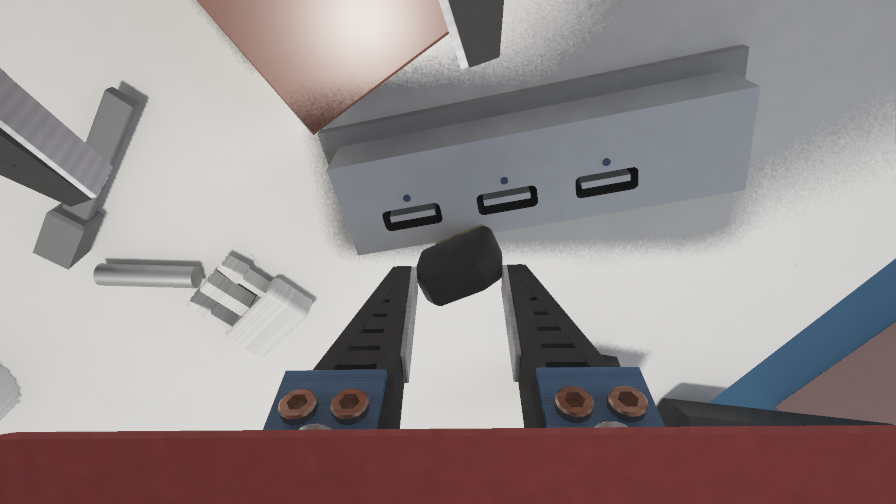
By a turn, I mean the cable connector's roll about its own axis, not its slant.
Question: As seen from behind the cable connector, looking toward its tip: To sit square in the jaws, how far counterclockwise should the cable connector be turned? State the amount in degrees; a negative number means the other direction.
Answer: -24
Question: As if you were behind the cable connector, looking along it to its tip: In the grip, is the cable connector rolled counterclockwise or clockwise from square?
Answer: Counterclockwise
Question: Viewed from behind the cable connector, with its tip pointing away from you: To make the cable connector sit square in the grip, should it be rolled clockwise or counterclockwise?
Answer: Clockwise
